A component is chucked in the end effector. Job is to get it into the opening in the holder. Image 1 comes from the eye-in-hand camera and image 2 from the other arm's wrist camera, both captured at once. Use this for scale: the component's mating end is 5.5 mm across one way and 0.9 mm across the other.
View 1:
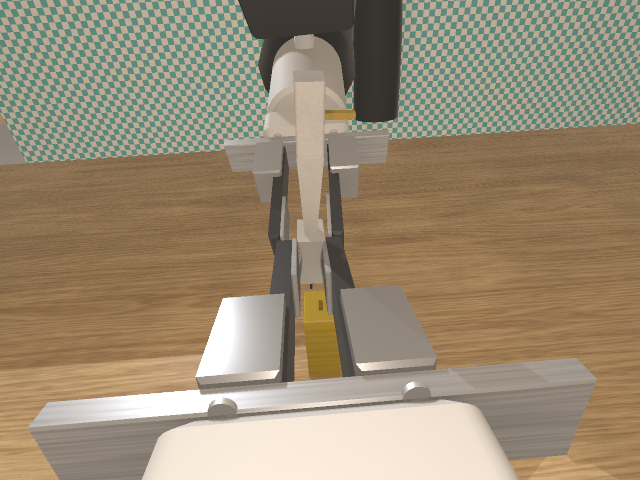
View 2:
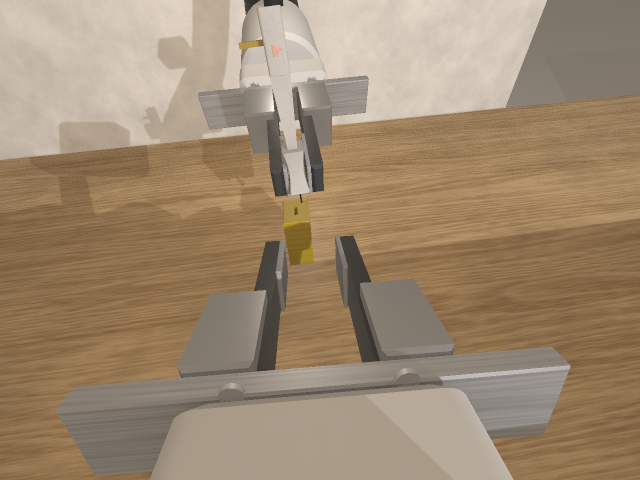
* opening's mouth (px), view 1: [320, 304]
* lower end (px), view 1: [311, 284]
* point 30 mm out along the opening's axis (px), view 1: [317, 242]
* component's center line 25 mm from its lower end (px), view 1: [310, 236]
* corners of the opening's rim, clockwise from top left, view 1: [318, 299], [322, 299], [323, 310], [318, 310]
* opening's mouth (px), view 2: [295, 210]
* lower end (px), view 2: [301, 200]
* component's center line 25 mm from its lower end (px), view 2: [293, 152]
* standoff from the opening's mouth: 8.7 mm
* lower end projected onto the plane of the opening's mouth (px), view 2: [302, 213]
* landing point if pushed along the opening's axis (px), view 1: [312, 300]

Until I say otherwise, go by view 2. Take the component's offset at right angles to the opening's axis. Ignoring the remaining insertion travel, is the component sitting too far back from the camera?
No.

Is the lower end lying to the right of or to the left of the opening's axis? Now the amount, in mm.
3.4 mm right

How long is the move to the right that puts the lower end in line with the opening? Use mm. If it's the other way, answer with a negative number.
-3.4

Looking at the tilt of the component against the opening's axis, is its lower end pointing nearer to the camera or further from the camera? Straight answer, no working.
nearer

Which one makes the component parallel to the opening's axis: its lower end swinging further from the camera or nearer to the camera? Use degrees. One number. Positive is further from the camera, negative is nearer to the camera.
+8

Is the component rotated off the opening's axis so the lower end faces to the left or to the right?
right

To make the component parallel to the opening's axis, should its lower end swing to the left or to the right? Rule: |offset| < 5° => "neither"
neither

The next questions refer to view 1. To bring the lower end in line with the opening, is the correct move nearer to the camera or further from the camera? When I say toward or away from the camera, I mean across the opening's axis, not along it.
nearer

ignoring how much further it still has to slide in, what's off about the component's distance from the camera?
it's too far
